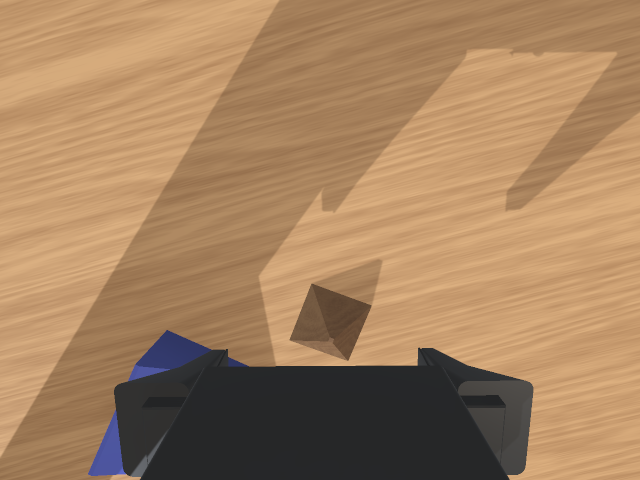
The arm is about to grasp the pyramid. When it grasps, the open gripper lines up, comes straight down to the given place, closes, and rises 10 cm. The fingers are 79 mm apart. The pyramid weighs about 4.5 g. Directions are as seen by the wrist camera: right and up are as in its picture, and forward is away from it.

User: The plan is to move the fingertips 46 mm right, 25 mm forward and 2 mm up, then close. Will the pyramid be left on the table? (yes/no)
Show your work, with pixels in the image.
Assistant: Open fingertips: (336, 339) and (501, 338)
Their height above the table: 12 mm
Way in: a finger hits the pyramid at (334, 338).
Answer: yes
